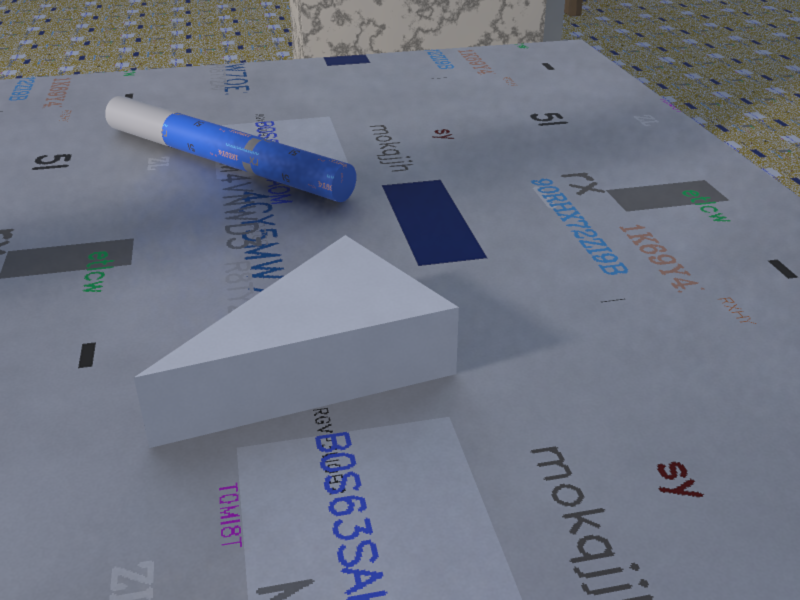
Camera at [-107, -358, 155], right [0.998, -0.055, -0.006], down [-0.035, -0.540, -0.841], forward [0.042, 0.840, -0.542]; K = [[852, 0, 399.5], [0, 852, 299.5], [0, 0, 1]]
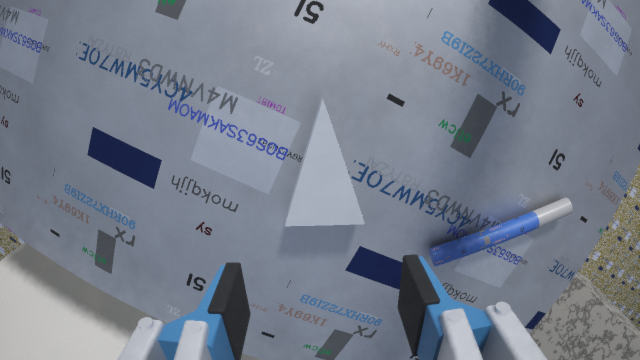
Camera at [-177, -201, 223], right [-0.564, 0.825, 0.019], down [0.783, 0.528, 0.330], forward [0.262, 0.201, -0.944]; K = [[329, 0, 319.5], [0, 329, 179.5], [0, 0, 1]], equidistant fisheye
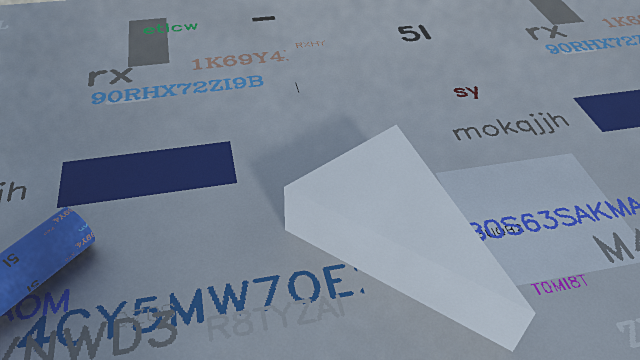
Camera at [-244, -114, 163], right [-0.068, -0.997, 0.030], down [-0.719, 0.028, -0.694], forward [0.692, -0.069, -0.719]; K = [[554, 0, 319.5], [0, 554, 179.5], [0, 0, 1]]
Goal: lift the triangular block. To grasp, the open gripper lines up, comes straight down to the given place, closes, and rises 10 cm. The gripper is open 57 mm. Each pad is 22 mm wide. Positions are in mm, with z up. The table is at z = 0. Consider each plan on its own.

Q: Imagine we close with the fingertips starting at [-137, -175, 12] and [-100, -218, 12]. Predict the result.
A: A finger hits the triangular block on the way in.

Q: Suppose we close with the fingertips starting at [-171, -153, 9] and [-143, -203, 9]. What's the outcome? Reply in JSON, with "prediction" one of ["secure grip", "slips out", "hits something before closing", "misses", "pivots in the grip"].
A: {"prediction": "secure grip"}

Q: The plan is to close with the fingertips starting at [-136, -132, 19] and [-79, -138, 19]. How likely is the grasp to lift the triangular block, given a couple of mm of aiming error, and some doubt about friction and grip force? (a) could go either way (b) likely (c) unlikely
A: a

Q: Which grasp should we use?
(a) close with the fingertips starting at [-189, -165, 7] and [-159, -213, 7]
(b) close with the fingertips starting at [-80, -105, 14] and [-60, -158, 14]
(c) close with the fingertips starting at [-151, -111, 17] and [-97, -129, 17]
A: (a)

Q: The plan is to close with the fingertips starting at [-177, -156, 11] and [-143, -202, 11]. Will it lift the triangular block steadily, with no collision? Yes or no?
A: Yes

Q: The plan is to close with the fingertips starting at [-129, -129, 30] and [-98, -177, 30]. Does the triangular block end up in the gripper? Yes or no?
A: No

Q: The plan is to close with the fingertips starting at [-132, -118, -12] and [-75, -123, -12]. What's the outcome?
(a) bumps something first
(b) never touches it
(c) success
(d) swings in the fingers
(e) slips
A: a
